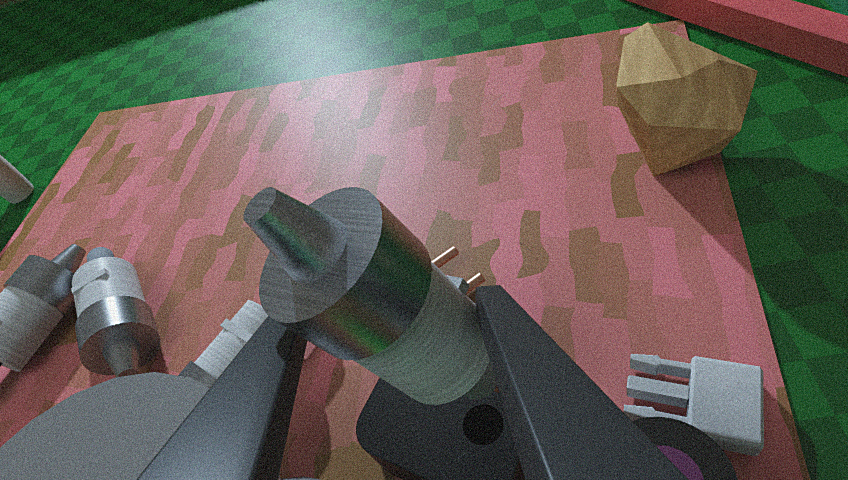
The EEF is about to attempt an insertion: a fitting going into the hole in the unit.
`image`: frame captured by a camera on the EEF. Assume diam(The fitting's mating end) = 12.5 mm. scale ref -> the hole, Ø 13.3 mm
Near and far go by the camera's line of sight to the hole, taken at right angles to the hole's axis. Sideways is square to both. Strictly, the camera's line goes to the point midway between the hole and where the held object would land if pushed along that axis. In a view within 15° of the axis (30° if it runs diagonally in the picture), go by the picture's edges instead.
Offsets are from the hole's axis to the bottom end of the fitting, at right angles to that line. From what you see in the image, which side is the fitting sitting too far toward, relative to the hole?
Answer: The right
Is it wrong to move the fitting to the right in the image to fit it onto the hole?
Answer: Yes
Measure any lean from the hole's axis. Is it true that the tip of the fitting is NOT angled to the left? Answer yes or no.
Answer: yes
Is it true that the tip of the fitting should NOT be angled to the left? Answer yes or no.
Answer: no
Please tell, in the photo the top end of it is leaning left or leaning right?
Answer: left
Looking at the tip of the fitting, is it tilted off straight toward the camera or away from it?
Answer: Toward
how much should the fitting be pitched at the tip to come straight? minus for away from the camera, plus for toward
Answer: -6.6°
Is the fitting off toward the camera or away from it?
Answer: away
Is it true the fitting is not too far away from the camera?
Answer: No
